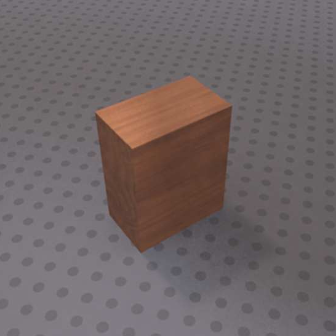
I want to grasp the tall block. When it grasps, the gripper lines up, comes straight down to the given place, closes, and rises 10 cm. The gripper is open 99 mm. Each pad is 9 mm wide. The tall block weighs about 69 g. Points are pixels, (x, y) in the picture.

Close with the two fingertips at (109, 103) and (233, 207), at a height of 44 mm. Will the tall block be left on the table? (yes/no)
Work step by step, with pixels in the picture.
Way in: clear.
The fingers overlap it by 24 mm from their tips.
Width at the pads: 31 mm
Once gripped, the pads press on it head-on.
Weight: about 69 g
Center of mass: (165, 164), 1 mm horizontally from the middle of where it's gripped
The pads can hold that.
Answer: no
